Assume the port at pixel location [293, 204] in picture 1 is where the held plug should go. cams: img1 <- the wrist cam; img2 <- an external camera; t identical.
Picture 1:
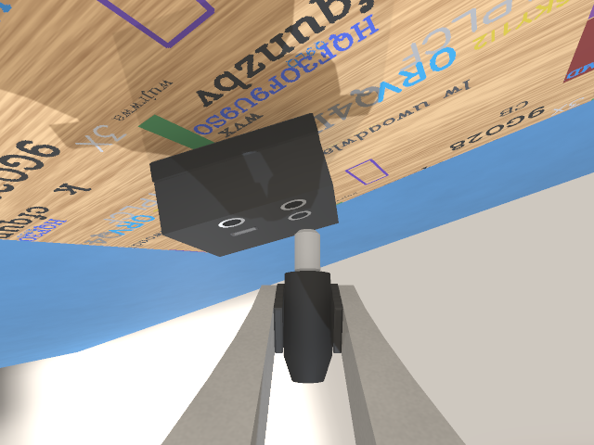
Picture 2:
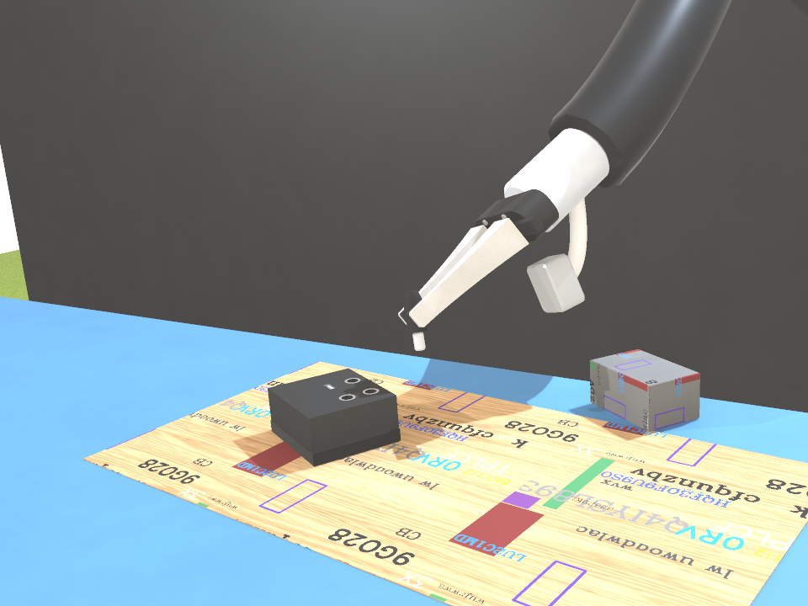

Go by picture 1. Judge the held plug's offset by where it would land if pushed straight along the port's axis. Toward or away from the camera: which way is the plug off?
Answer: Toward the camera
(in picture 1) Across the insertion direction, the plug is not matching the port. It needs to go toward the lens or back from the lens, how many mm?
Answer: Back from the lens, 41.9 mm.
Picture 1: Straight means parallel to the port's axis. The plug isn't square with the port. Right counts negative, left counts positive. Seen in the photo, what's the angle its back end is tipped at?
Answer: 14.4°
